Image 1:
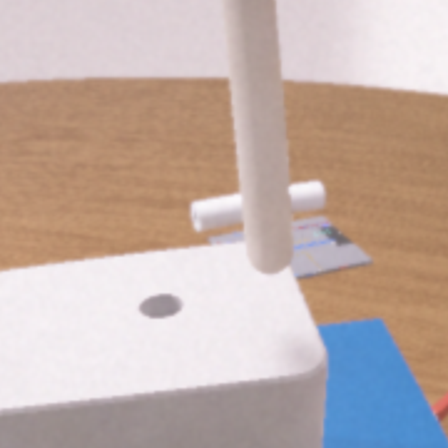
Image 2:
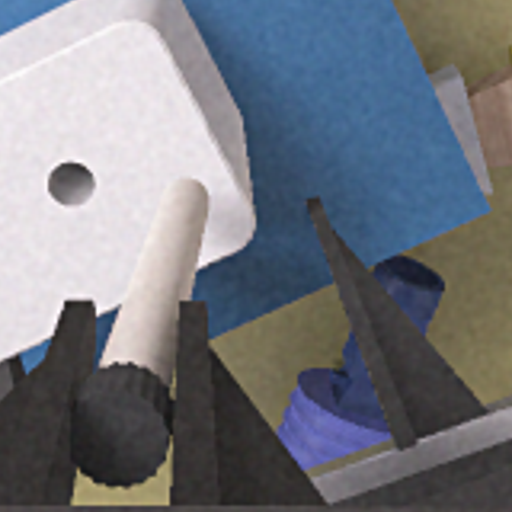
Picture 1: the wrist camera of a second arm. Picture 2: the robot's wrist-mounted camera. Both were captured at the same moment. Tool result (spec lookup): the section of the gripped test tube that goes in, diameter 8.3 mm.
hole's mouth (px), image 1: (161, 305)
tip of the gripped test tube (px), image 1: (271, 272)
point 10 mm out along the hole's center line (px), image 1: (155, 260)
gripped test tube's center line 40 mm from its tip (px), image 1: (252, 41)
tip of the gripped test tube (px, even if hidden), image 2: (187, 194)
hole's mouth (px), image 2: (71, 184)
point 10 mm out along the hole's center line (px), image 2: (64, 207)
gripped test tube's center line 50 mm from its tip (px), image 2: (150, 324)
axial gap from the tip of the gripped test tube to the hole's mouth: 9.3 mm
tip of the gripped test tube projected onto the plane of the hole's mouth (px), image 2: (188, 174)
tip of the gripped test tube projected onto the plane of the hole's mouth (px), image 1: (272, 316)

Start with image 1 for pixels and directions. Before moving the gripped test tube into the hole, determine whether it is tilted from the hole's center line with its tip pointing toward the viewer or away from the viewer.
toward

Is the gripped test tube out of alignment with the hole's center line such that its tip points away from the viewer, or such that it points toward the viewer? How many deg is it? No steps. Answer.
toward, 6°

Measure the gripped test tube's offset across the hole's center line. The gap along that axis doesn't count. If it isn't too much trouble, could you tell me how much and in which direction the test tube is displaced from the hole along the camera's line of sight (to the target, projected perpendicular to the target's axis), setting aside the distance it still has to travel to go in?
6.3 mm toward the camera

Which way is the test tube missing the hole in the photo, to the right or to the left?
It's missing it to the right.

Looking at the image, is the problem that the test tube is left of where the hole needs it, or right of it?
It's right of it.

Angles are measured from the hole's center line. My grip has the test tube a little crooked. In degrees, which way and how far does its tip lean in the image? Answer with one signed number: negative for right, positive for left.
-2°
